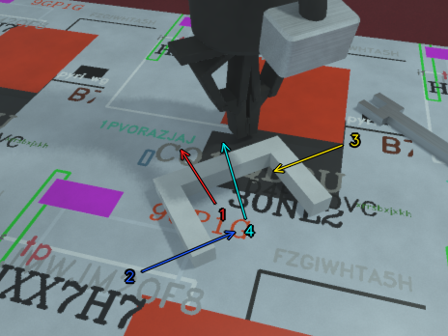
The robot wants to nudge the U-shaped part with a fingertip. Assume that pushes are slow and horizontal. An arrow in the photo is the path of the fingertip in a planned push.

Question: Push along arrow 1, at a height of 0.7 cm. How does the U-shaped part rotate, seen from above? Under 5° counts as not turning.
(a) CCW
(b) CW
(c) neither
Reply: b
